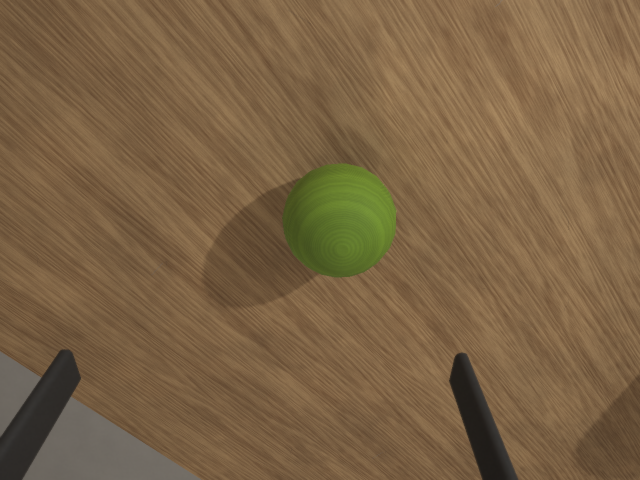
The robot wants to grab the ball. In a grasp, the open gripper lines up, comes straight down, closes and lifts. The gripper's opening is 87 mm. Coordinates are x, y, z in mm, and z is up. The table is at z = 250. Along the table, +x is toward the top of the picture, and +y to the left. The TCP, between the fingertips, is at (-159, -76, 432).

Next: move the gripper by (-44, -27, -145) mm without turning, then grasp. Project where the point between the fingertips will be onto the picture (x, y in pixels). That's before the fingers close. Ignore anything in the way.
(342, 231)

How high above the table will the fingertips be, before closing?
37 mm

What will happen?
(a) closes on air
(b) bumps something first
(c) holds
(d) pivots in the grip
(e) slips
c
